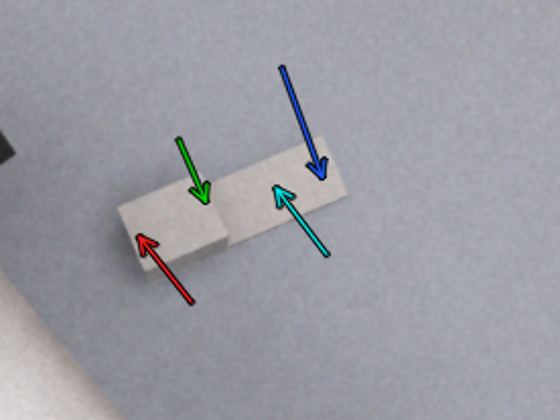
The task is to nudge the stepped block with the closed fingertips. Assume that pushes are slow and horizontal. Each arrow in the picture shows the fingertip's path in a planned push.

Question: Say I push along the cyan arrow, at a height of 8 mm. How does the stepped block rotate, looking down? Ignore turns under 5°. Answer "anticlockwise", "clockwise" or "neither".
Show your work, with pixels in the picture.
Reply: The push goes from [326, 254] to [276, 188].
In the picture, it goes mostly up.
The center of mass is at [198, 220].
The push's line passes right of the center of mass.
Pushing up, right of the center of mass, turns it counterclockwise.
Answer: anticlockwise
